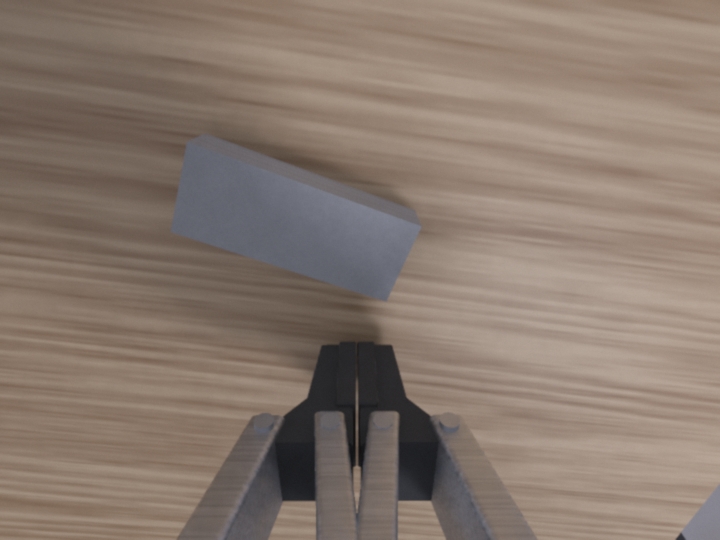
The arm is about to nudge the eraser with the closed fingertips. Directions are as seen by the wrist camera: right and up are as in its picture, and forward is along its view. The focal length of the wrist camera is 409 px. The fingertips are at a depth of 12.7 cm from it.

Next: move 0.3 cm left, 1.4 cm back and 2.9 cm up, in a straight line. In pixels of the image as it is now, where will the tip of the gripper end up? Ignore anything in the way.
[344, 280]

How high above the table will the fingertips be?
0.5 cm

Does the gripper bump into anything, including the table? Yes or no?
Yes
